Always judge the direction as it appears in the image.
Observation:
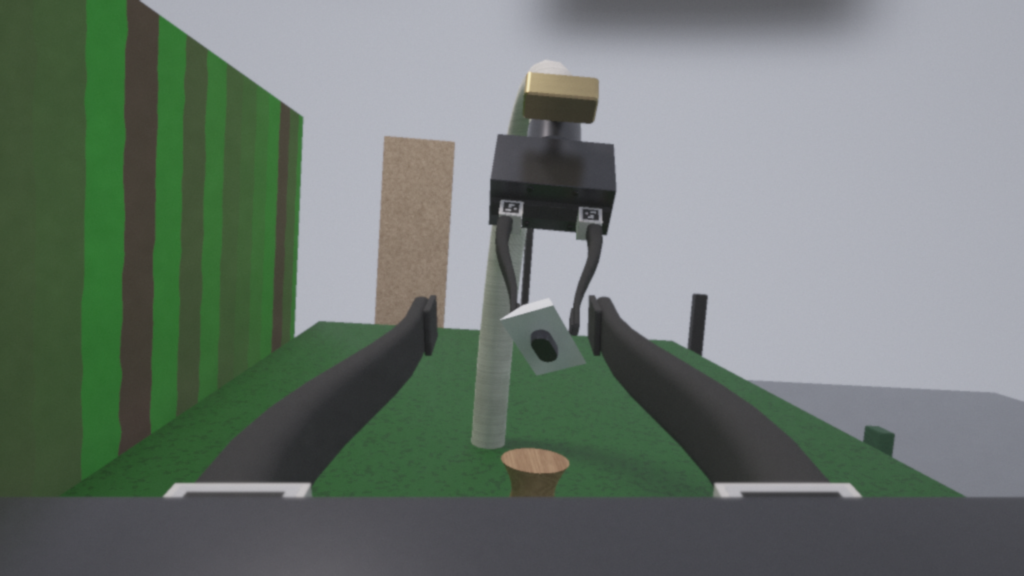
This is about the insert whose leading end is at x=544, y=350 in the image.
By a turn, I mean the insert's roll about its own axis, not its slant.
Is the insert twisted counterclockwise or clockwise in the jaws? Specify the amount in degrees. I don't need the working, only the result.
27.5 degrees counterclockwise
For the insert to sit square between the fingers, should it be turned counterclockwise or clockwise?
Clockwise
